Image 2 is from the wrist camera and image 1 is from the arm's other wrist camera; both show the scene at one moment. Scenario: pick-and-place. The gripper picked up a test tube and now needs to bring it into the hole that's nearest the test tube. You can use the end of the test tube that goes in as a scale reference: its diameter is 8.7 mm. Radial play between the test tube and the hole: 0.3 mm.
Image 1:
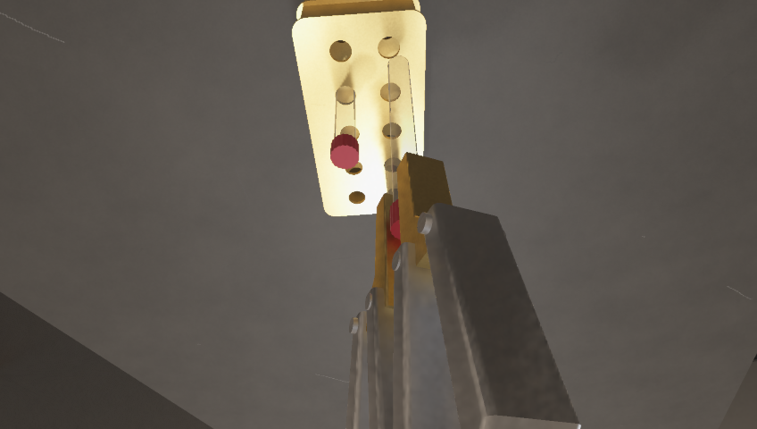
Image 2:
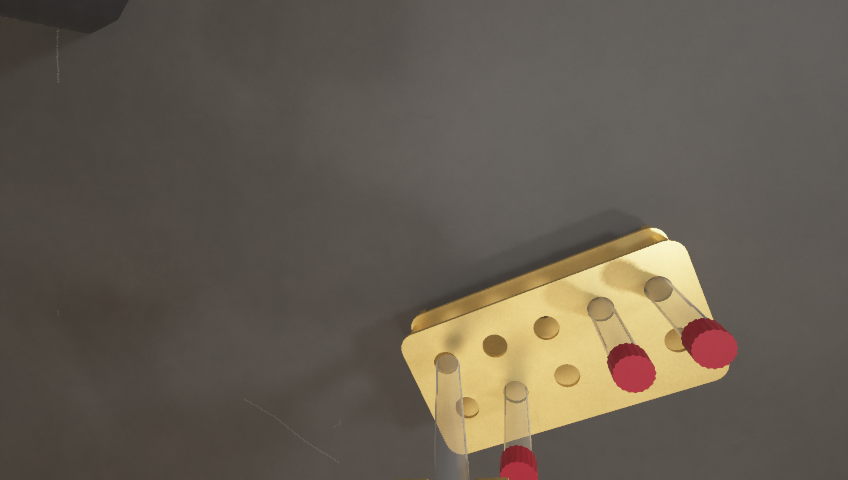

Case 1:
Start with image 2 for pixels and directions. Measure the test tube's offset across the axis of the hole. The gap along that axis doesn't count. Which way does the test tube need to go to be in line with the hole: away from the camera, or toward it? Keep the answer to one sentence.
It needs to go away from the camera.
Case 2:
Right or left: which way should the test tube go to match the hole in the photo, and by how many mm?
Left, 0.7 mm
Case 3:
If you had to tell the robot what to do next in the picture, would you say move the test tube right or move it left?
I'd say move it left.
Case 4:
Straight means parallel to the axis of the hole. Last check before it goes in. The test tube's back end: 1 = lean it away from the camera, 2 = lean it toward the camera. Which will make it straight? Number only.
1
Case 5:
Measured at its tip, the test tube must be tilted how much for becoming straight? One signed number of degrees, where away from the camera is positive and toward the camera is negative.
-2°
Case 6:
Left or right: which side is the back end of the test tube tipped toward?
Right
